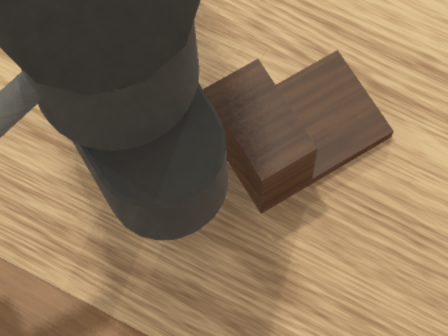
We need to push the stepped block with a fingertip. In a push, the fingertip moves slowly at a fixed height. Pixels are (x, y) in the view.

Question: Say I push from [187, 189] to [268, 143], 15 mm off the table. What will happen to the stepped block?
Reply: It slides along with almost no turn.
